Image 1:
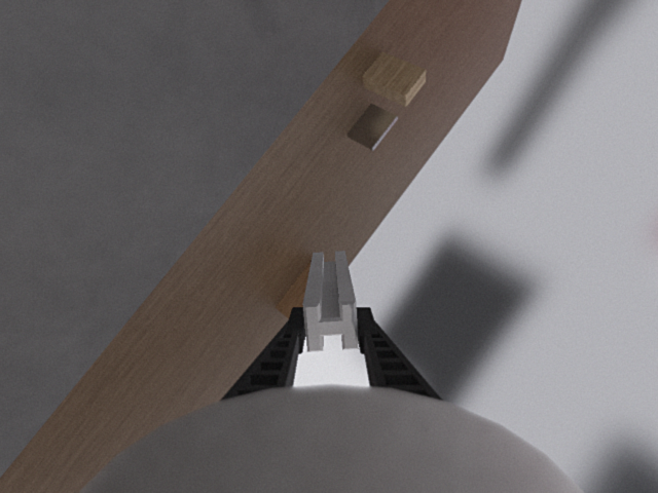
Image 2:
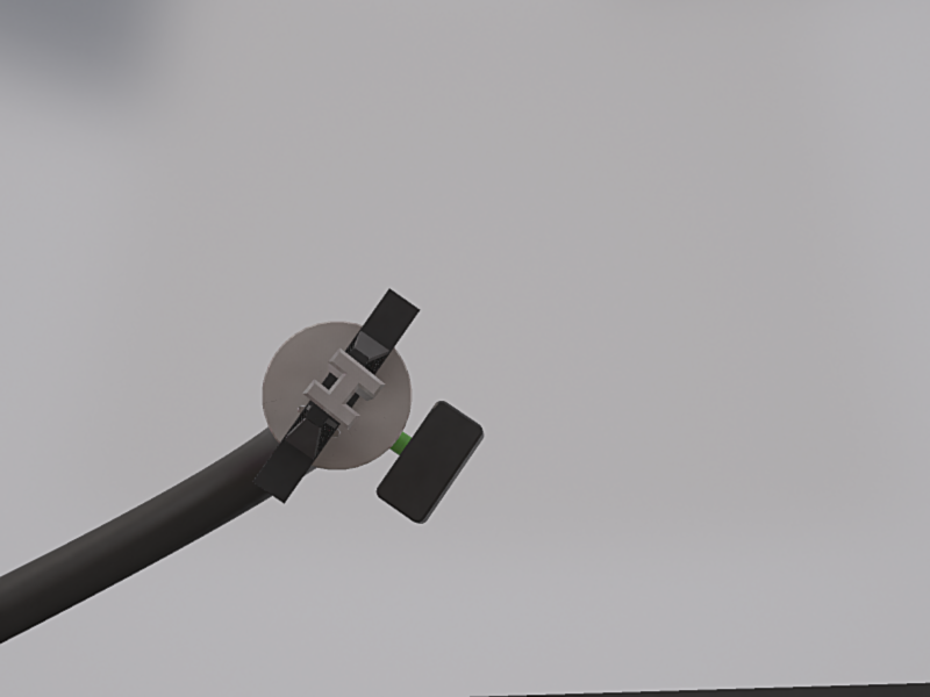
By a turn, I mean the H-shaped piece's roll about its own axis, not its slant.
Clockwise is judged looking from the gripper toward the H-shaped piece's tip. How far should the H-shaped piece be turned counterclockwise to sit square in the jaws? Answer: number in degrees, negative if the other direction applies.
-4
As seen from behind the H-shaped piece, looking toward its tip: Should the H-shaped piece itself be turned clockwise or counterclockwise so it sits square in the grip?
clockwise
